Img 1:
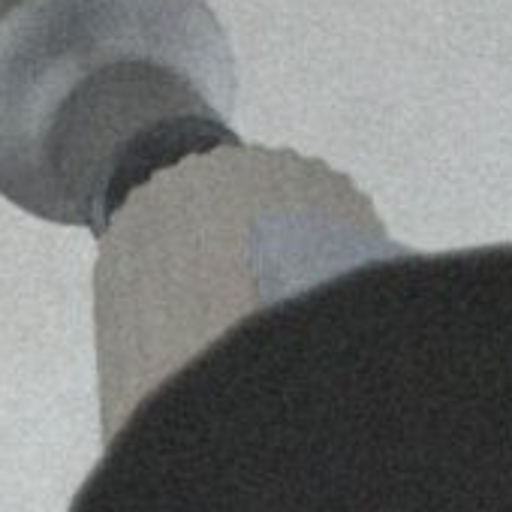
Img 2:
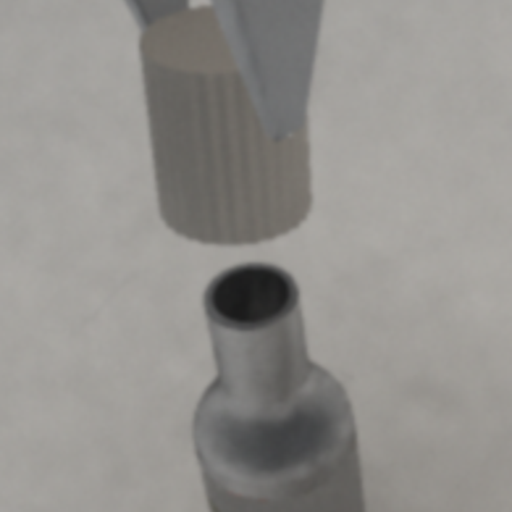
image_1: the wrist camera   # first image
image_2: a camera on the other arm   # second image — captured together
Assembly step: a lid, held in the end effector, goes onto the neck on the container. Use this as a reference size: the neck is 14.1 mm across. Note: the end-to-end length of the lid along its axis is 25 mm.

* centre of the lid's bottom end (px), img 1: (238, 273)
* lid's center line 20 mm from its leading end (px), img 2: (224, 70)
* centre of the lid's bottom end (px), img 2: (236, 206)
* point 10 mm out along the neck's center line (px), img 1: (207, 243)
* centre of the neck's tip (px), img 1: (174, 199)
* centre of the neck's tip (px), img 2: (250, 294)
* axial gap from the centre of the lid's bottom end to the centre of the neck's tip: 1.76 cm

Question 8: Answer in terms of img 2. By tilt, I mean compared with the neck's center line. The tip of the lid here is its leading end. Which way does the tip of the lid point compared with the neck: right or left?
Left
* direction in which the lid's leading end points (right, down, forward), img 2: [-0.01, 0.76, 0.65]

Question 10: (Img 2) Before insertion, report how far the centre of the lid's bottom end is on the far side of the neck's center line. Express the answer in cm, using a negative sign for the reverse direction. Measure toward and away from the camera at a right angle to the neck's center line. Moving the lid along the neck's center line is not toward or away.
-0.05

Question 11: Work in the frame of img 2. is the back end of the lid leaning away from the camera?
yes

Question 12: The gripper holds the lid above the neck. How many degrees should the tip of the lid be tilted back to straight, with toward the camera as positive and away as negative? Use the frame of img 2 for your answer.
-11°
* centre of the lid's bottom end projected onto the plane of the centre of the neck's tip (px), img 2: (252, 296)
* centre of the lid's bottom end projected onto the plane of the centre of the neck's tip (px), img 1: (177, 193)
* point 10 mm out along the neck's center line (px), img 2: (242, 244)

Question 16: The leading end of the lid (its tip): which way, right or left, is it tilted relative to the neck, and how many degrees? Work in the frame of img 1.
Right, 10°

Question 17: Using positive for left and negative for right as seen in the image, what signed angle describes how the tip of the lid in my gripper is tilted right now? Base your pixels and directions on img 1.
-10°
